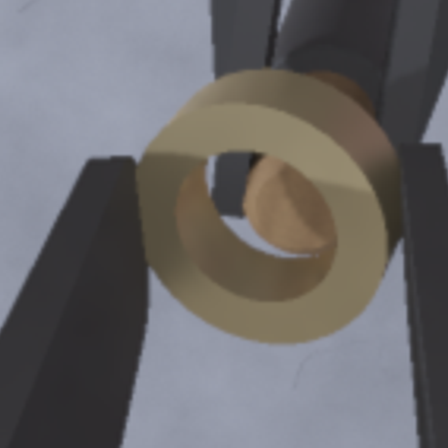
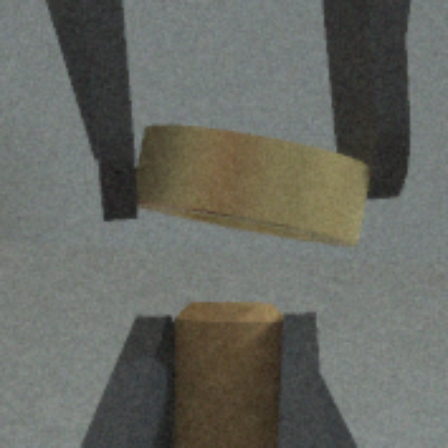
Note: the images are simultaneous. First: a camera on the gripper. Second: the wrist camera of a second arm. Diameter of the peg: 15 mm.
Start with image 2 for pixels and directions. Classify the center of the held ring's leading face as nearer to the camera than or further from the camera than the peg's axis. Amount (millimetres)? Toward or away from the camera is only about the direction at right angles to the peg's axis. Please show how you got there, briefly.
Image 2: leading end at (242, 225), peg at (231, 303)
Image 1: leading end at (282, 186), peg at (300, 209)
Let g be the gap along the axis, d the offset away from image 2's camera, and s the offset to the right in image 2
s ≈ 1.3 mm
In image 2 it looks 9.9 mm out along the axis: 1.0 g + 0.06 d = 9.9
In image 1 it looks -2.0 mm out along the axis: 0.48 g + 0.87 d + 0.13 s = -2.0
Solving: g = 10.4 mm, d = -8.2 mm
=> 8.2 mm nearer
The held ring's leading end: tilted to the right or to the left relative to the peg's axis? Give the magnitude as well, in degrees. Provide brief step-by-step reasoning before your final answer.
Leading end at (242, 225)
10 mm back along its center line: (257, 148)
If it were straight, that would be at (243, 146)
The difference has a component of 13.7 px to the right
At about 7.96 px/mm, that's 13.7 / 7.96 = 1.7 mm
Its tail end leans asin(1.7 / 10) = 10° that way, so its leading end points to the left
=> 10° left
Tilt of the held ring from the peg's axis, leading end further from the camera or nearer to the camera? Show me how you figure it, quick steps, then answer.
If it were straight, the held ring would be seen about 91° from end-on
It's seen about 93° from end-on
Its tail end leans 93 - 91 = 2° further from the camera, so its leading end points nearer to the camera
=> Nearer
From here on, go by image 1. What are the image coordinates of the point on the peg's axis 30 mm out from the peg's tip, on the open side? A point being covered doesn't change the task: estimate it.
(264, 348)
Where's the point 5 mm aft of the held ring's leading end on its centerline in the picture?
(268, 207)
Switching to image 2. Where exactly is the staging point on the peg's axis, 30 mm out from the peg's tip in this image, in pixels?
(234, 81)
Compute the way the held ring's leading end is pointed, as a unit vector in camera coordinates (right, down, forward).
[-0.19, 0.98, -0.02]
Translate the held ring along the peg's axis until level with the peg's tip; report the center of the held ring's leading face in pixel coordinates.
(241, 307)
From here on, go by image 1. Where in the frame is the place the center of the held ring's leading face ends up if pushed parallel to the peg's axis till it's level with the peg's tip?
(293, 147)
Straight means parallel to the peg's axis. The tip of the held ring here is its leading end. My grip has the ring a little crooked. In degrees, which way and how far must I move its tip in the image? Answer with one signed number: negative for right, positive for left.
9°
